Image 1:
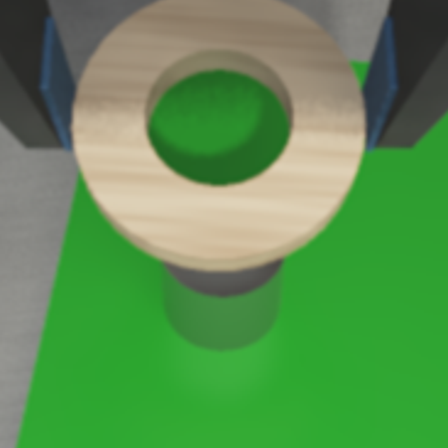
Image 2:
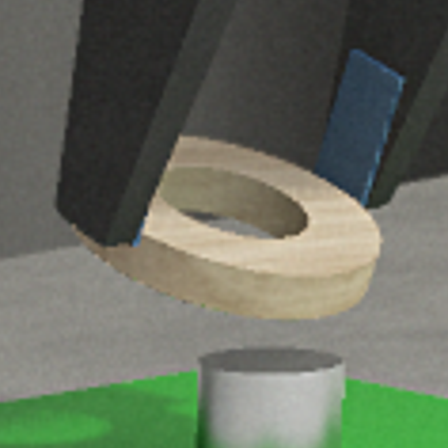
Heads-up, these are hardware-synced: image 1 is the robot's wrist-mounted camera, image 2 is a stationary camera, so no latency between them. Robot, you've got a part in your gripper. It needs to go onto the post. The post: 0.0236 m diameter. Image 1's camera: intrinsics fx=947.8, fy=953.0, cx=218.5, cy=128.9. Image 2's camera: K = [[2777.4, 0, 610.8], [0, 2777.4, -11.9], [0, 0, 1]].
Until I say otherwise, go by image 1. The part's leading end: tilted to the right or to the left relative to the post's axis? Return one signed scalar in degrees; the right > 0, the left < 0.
0
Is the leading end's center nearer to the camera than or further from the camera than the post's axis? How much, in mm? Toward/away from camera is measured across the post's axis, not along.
11 mm further
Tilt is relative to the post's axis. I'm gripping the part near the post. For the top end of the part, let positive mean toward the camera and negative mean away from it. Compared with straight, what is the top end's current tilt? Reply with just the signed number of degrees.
21
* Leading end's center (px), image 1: (218, 133)
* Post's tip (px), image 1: (222, 243)
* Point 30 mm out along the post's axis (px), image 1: (224, 131)
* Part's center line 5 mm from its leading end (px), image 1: (218, 123)
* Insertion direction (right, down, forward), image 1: [-0.01, 0.70, 0.72]
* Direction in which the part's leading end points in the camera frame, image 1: [0.00, 0.39, 0.92]
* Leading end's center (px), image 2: (219, 246)
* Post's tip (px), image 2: (270, 360)
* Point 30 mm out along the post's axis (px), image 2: (274, 177)
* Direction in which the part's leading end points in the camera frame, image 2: [-0.31, 0.91, 0.27]
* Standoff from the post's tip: 18 mm
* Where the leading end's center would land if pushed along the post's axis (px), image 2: (217, 352)
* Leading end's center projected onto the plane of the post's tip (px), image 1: (218, 197)
